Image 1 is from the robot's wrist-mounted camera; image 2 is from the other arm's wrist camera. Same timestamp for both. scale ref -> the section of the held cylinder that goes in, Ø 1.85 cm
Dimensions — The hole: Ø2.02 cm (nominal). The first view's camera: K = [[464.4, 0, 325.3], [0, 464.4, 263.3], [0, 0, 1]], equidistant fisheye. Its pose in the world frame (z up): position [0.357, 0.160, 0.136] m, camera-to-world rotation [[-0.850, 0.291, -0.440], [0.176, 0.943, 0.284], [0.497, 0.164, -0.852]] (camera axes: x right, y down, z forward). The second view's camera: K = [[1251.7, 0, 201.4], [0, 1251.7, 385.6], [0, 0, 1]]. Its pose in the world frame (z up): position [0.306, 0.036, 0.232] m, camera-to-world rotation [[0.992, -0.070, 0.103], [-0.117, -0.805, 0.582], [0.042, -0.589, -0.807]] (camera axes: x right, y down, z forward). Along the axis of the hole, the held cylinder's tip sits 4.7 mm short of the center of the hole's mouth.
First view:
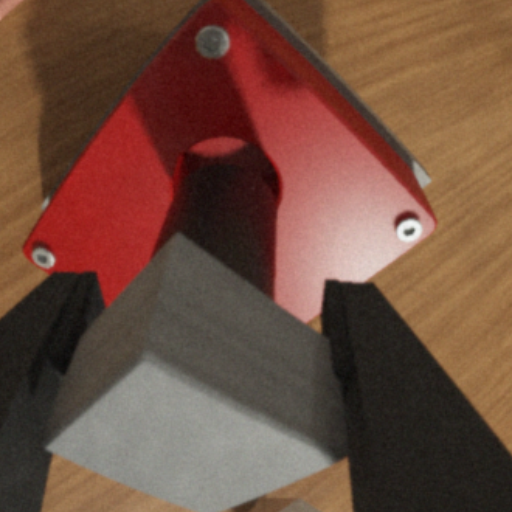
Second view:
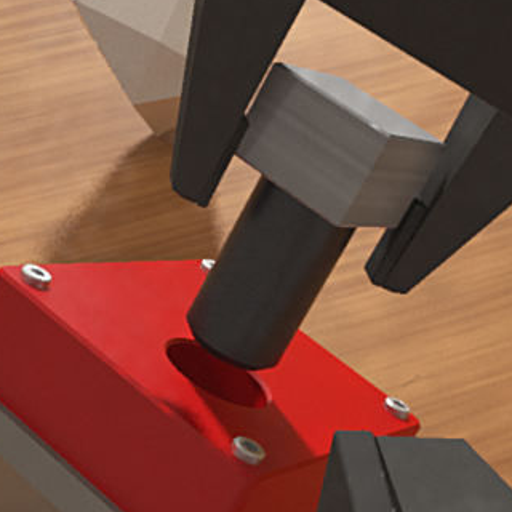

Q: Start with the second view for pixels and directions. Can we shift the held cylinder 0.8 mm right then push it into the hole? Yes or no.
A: Yes. It's already straight, so go ahead.
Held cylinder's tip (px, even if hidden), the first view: (225, 205)
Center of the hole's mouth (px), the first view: (225, 189)
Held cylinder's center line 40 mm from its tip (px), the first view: (191, 395)
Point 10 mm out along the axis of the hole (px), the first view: (218, 219)
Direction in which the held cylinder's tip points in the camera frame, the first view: [-0.07, -0.62, 0.78]
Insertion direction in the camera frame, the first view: [-0.07, -0.62, 0.78]
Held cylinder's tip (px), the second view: (227, 347)
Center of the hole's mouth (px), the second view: (218, 371)
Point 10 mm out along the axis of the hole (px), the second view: (244, 325)
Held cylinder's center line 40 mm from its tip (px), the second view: (338, 148)
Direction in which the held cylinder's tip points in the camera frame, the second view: [-0.45, 0.81, 0.38]
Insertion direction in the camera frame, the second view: [-0.45, 0.81, 0.38]
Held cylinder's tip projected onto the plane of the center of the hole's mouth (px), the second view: (215, 369)
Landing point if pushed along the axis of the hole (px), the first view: (228, 192)
